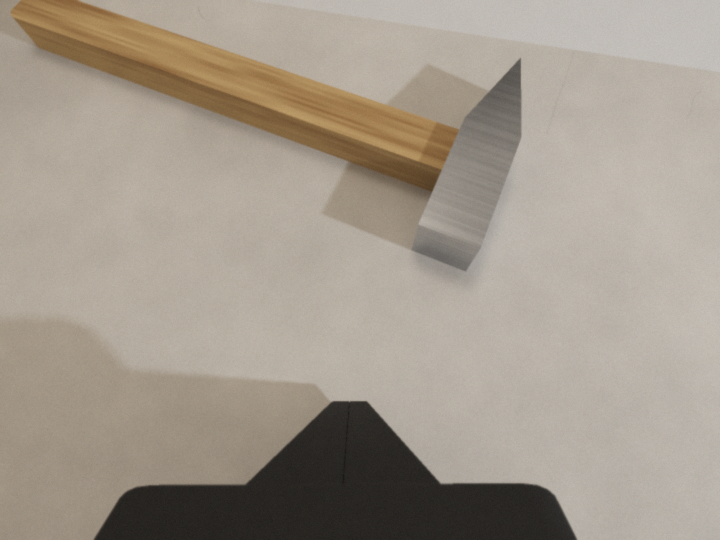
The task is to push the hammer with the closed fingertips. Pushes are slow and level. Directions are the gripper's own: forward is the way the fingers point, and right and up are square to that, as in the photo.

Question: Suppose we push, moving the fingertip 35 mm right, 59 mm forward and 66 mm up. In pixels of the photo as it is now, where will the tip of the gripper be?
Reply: (445, 153)

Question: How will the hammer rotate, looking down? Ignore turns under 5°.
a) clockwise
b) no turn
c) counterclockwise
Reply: c
